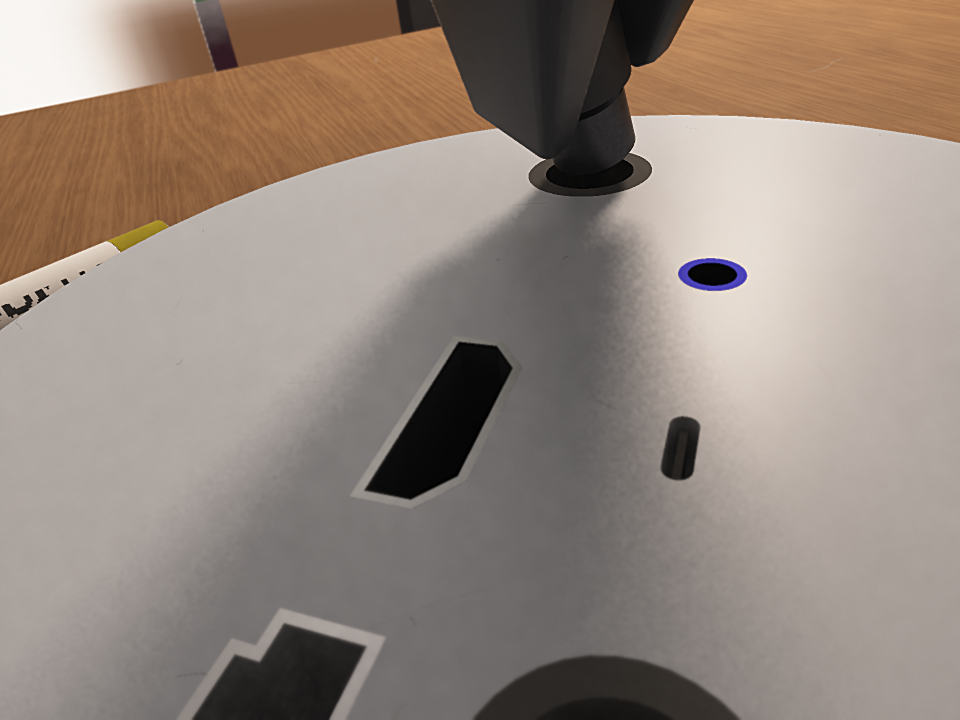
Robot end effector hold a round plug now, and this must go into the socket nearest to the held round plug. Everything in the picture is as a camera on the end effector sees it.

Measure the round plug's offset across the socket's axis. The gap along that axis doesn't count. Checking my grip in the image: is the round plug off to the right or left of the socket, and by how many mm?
Right, 1.2 mm
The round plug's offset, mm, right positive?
1.2 mm
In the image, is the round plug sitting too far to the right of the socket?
Yes
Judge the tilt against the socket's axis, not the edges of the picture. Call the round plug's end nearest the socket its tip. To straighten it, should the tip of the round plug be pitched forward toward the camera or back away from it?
The tip should be pitched forward toward the camera.
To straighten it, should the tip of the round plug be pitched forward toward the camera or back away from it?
The tip should be pitched forward toward the camera.
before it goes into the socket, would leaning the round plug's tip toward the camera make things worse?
no
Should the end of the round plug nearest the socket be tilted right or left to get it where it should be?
left
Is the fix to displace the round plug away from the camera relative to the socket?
No
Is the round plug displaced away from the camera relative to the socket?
Yes
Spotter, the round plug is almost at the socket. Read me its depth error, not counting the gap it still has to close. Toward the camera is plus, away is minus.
-1.5 mm
